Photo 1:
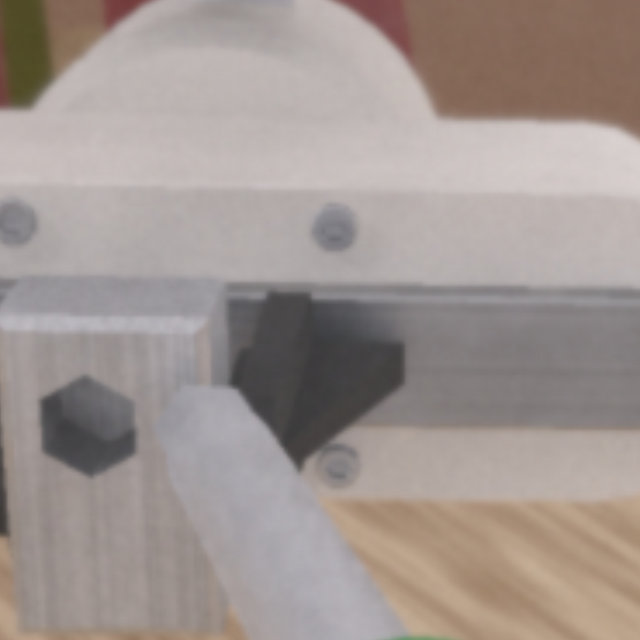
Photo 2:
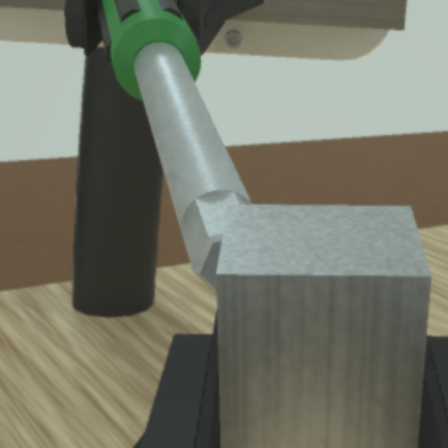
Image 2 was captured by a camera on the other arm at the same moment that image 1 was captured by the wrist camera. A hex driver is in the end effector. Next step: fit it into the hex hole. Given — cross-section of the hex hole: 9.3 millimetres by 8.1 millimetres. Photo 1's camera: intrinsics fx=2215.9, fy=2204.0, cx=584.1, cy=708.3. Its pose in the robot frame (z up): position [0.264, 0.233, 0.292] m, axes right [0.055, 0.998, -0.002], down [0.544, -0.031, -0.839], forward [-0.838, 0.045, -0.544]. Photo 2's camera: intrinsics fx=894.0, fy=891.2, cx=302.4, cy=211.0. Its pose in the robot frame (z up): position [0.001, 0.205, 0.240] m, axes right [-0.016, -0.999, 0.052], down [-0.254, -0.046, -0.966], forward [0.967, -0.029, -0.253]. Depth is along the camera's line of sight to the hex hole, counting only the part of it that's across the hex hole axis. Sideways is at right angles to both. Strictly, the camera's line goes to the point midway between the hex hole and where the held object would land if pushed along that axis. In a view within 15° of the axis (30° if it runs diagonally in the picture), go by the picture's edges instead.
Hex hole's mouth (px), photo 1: (88, 427)
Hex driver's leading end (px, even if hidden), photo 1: (204, 429)
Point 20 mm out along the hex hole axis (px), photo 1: (49, 501)
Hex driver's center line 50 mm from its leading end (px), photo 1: (315, 617)
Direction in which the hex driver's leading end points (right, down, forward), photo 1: [-0.29, -0.36, 0.89]
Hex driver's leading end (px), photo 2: (235, 265)
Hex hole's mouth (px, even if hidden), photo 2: (331, 283)
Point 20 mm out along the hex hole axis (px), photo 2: (325, 207)
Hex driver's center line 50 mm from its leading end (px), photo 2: (176, 110)
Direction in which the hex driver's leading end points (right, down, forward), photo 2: [0.25, 0.43, -0.87]
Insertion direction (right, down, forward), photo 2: [0.01, 0.40, -0.92]
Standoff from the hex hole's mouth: 0.3 cm
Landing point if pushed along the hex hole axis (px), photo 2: (233, 277)
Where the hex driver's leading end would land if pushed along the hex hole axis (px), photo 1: (207, 420)
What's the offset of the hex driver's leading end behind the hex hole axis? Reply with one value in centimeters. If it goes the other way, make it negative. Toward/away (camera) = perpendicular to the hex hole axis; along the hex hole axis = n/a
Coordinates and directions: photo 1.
-0.5
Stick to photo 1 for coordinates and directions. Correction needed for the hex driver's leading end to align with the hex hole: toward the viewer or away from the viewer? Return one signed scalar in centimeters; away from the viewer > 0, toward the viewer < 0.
0.5
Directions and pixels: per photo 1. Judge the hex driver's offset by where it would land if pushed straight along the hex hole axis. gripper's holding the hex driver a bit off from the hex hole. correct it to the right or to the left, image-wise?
to the left
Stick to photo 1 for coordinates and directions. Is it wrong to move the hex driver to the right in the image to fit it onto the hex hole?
Yes
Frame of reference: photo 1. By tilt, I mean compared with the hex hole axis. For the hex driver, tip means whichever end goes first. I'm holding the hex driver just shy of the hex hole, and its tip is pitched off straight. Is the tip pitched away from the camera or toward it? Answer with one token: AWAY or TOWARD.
AWAY
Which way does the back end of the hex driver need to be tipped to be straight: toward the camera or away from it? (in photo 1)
The back end needs to be tipped away from the camera.
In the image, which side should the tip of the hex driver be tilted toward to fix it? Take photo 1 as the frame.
Right
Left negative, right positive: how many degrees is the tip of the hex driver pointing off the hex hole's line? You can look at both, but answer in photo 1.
-12°
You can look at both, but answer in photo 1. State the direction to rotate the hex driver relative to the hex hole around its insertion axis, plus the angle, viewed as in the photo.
clockwise, 23°
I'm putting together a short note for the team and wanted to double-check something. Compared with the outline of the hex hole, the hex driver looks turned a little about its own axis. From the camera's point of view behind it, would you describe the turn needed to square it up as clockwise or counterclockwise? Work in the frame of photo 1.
Clockwise
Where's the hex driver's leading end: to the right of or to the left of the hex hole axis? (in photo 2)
Left
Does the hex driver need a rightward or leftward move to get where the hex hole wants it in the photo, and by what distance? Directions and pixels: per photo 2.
Rightward, 10 mm
